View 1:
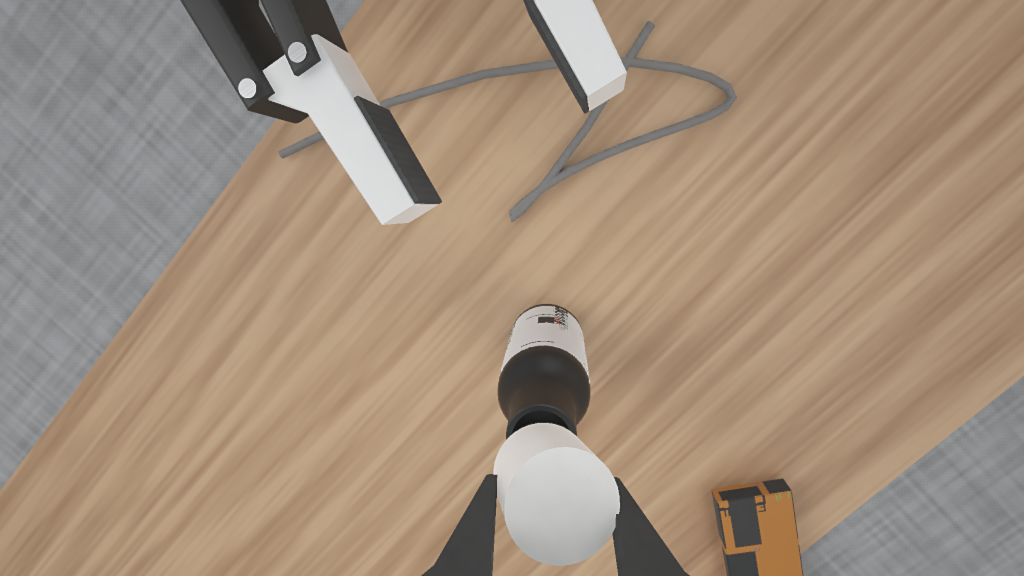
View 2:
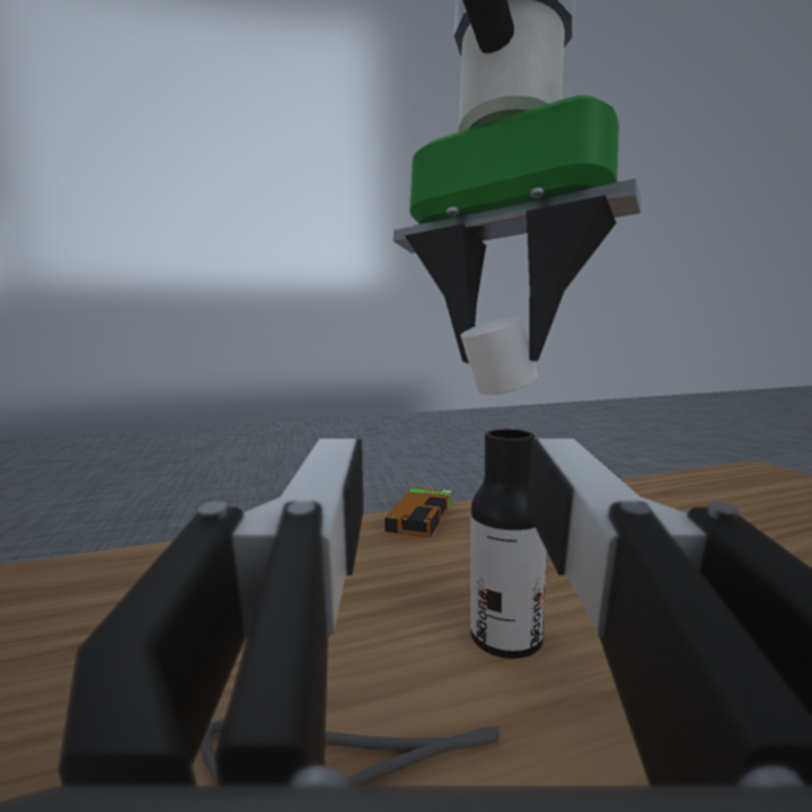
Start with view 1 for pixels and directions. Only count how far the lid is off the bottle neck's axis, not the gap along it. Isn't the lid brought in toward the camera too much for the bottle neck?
Yes

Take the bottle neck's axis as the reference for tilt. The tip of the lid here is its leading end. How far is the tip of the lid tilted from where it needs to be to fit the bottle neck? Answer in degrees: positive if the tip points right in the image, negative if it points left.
-11°

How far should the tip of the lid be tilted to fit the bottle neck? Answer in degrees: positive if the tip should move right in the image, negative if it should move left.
+11°

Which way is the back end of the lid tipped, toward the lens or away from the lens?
Toward the lens

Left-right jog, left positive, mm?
1 mm

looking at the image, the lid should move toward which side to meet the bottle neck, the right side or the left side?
the left side

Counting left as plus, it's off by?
-1 mm
